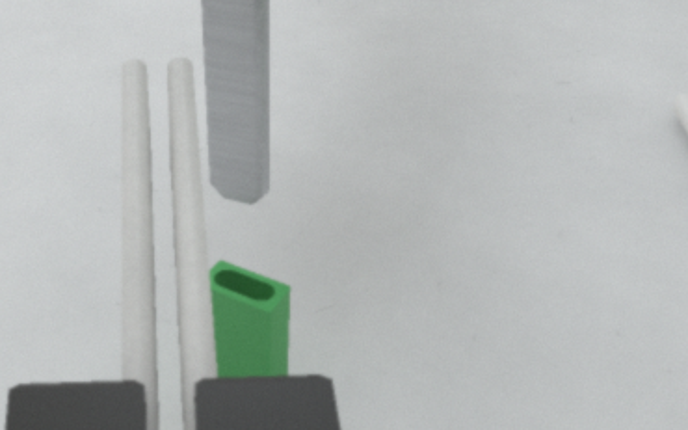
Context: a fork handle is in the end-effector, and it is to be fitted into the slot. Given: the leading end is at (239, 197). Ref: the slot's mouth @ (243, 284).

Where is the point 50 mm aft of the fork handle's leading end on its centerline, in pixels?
(235, 17)
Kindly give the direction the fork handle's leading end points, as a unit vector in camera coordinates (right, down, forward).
[0.09, 0.83, 0.55]
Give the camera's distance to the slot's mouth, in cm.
23.0 cm
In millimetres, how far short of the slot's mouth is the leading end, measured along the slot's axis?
27.1 mm
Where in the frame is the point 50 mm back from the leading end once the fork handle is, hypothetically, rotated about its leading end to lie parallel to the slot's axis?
(238, 11)
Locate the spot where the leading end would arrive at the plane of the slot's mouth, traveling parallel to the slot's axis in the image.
(239, 281)
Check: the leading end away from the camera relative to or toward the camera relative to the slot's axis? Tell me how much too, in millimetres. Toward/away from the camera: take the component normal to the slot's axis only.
away, 1.3 mm
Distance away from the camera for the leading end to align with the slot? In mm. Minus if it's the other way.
-1.3
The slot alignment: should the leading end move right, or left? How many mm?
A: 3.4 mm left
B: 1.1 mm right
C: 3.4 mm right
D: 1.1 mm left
B
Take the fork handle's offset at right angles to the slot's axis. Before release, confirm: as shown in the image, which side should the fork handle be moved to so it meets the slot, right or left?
Right
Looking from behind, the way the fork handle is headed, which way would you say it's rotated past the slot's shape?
Counterclockwise.
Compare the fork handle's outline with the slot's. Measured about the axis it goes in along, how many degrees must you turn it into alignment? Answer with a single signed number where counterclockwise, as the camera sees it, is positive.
-8 degrees
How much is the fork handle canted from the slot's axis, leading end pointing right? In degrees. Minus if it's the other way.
1
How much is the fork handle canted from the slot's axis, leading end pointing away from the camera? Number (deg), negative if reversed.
4
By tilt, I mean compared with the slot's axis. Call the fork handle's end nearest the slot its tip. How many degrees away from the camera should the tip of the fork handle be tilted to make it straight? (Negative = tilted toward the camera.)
-4°
